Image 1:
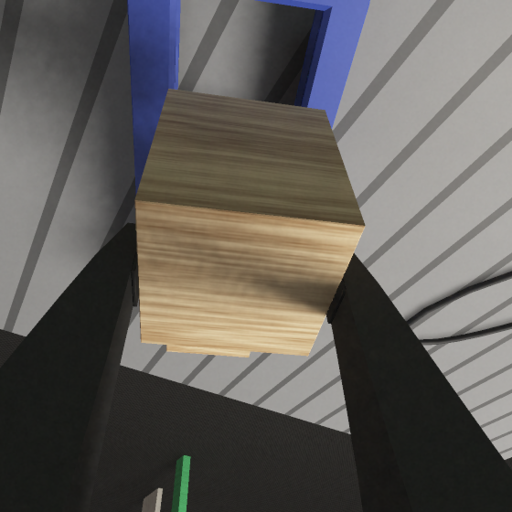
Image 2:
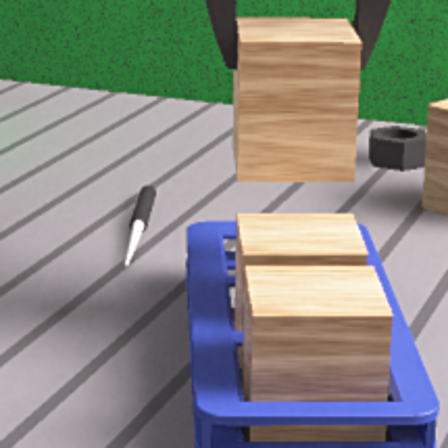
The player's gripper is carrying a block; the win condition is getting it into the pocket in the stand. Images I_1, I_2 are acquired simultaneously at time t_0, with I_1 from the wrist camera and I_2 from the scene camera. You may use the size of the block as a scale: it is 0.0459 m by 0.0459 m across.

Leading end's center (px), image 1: (237, 168)
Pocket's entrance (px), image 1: (241, 78)
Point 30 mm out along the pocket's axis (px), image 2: (287, 184)
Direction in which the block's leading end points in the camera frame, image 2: [-0.01, 0.94, 0.34]
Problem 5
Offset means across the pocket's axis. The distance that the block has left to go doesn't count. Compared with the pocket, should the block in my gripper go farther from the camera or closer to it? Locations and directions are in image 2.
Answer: It should go farther from the camera.
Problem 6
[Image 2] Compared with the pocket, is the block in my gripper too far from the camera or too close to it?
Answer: It's too close to the camera.
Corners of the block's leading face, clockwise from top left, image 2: (232, 149), (341, 149), (354, 182), (237, 182)
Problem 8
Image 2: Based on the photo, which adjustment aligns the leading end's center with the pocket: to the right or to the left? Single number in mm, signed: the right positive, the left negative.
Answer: -1.5
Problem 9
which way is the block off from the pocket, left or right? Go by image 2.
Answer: right
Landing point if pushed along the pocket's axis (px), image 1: (237, 113)
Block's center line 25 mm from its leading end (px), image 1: (237, 214)
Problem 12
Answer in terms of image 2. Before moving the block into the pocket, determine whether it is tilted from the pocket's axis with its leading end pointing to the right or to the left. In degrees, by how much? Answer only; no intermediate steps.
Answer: 0°
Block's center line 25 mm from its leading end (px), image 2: (293, 105)
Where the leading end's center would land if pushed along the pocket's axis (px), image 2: (288, 262)
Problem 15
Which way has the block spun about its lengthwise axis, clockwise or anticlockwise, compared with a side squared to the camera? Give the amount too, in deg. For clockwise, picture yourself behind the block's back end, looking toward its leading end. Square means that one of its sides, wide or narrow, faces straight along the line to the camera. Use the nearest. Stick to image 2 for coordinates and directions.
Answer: Anticlockwise, 5°
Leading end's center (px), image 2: (291, 165)
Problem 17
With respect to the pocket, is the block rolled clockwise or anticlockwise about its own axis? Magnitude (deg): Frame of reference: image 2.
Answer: 0°
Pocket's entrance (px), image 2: (284, 251)
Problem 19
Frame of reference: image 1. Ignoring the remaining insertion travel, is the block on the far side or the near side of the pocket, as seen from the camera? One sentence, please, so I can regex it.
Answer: It is on the far side.
